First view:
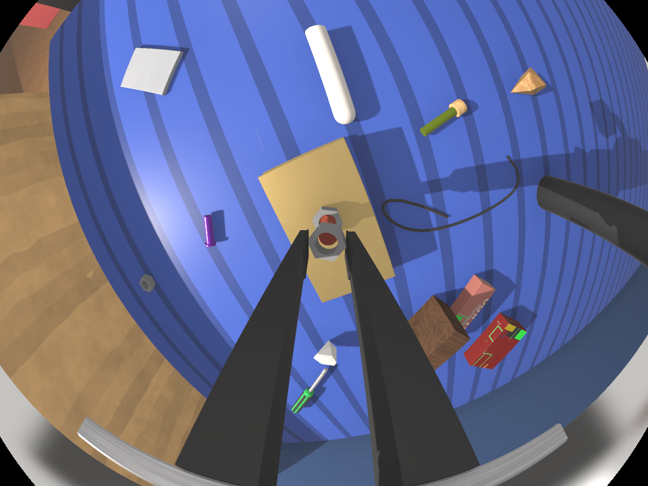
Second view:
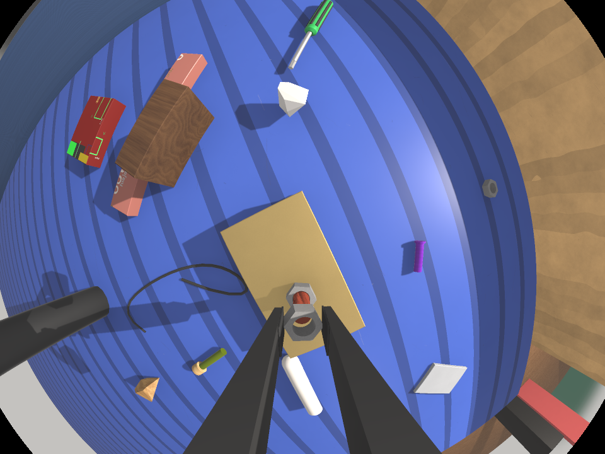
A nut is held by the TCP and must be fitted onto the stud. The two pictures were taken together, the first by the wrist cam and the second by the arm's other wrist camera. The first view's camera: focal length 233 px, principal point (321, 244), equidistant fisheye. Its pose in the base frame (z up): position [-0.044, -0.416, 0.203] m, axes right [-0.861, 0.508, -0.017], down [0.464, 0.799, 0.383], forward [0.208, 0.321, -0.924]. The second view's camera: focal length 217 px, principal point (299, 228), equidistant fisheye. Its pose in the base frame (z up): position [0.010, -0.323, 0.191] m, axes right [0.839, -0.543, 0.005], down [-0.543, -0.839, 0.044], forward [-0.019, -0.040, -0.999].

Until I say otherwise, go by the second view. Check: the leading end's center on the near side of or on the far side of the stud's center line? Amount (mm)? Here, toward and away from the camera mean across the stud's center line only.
0.0 mm

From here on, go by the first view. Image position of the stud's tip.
(328, 236)

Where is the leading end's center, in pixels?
(328, 238)

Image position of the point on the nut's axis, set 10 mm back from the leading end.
(326, 243)

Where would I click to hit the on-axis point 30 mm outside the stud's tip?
(328, 258)

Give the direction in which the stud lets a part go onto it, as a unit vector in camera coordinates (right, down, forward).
[0.02, -0.38, 0.92]

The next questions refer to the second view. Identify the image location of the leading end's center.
(301, 318)

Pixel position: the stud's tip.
(301, 315)

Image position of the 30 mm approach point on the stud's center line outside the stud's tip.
(302, 342)

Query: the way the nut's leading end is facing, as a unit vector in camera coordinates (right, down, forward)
[-0.15, -0.11, 0.98]

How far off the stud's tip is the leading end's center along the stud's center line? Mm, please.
2.8 mm

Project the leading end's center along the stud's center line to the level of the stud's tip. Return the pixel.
(301, 316)

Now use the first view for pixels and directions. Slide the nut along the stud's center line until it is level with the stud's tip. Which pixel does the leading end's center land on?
(328, 236)

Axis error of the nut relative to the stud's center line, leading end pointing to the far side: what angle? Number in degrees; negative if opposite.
5
